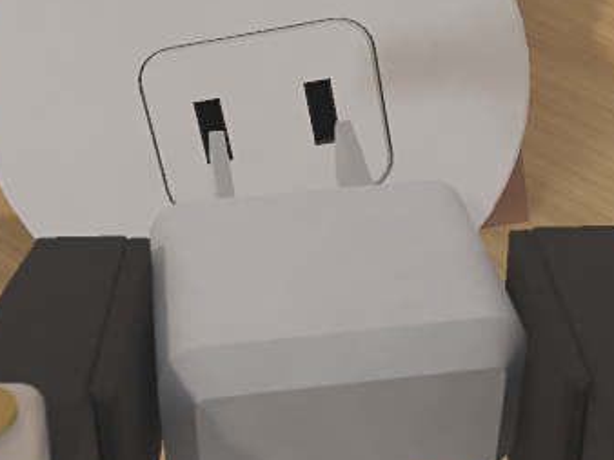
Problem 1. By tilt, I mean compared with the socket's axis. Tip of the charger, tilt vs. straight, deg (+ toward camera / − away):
7°

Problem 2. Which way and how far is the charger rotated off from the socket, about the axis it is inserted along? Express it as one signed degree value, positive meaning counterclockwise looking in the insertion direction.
-9°

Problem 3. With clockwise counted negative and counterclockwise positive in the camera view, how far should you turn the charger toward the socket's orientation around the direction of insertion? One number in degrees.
+9°

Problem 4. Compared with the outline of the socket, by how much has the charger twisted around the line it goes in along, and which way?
Clockwise, 9°.

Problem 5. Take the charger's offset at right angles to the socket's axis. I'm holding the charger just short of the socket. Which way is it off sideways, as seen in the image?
Right.

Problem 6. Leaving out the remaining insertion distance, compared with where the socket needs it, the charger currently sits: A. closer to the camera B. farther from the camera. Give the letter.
A

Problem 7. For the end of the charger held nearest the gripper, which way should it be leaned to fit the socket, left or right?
left

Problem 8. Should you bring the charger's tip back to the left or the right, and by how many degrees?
The right, 8°
